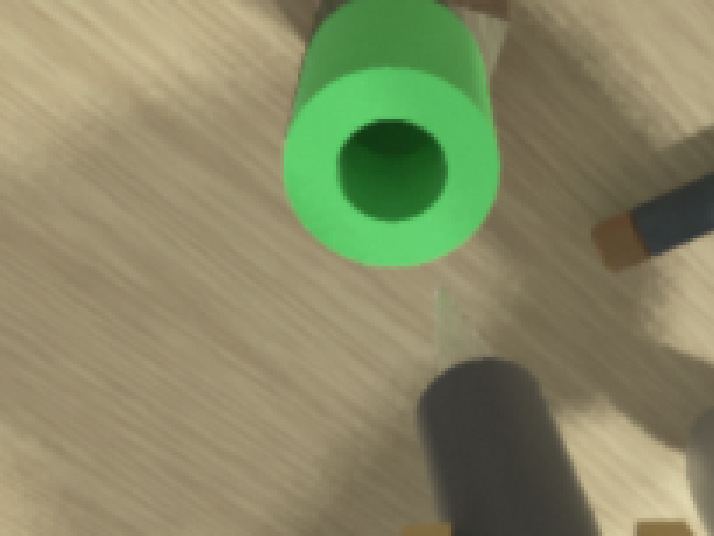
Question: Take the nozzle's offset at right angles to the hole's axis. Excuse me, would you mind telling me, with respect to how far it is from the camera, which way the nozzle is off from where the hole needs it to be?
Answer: Too near the camera

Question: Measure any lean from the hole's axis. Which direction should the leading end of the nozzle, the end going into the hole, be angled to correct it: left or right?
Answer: right

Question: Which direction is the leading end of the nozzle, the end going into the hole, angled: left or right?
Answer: left

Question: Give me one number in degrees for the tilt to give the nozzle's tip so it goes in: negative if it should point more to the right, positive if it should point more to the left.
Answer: -7°

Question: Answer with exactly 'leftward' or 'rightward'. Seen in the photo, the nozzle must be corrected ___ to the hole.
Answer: leftward

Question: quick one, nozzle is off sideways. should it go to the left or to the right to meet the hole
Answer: to the left
